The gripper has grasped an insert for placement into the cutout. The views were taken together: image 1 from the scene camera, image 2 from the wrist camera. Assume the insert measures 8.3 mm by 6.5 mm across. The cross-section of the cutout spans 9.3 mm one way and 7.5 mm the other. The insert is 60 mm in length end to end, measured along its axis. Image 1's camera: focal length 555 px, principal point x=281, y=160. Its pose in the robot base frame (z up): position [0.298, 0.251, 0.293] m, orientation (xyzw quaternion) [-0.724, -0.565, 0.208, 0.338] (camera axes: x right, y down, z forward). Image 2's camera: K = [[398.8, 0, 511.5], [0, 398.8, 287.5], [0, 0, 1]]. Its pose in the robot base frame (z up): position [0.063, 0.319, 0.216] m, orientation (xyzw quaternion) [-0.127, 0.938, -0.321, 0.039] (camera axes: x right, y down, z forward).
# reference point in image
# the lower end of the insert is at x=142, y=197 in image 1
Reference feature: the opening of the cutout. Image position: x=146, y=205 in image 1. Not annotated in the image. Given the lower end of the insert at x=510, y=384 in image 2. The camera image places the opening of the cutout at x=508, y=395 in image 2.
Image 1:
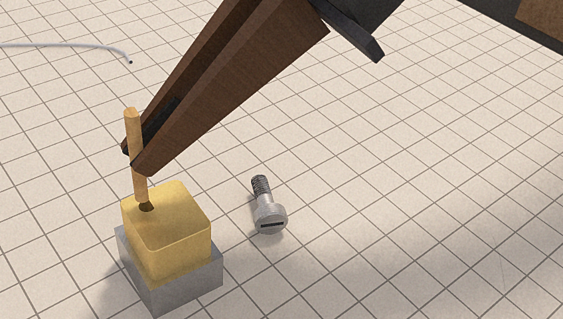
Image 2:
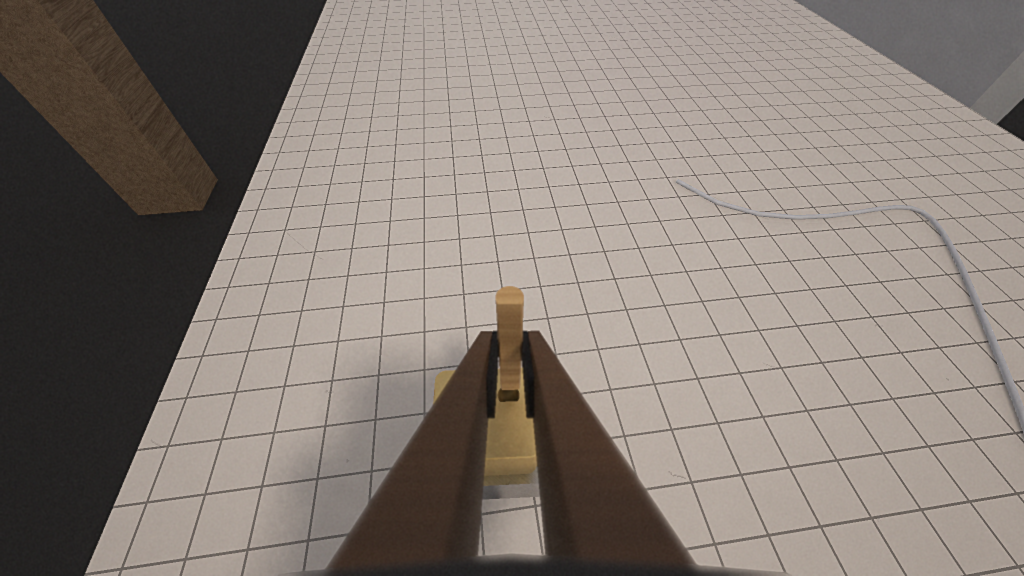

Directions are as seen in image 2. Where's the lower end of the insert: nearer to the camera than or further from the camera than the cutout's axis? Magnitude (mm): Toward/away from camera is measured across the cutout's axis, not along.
further, 2 mm

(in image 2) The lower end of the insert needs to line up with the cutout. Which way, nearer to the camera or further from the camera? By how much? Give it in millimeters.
nearer, 2 mm

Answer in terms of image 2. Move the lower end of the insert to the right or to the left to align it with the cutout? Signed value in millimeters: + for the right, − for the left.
-1

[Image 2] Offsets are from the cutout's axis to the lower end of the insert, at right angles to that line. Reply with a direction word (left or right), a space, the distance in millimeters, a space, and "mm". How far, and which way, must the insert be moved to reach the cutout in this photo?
left 1 mm

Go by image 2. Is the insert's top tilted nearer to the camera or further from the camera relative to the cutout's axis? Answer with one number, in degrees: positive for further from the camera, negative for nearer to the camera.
0
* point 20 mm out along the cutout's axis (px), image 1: x=143, y=180
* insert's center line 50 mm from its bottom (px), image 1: x=134, y=128
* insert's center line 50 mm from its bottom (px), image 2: x=509, y=317
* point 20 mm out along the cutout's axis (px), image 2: x=508, y=374
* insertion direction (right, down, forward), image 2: [-0.01, 0.61, 0.79]
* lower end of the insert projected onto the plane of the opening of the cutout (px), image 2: x=510, y=391
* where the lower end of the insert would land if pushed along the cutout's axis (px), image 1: x=143, y=205
